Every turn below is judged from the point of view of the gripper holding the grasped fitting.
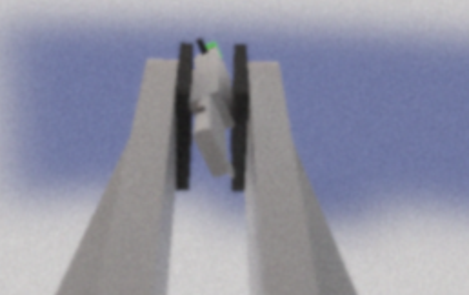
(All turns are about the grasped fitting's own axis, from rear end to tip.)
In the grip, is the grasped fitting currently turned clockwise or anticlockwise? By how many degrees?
Anticlockwise, 26 degrees

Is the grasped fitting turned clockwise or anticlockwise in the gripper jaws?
Anticlockwise
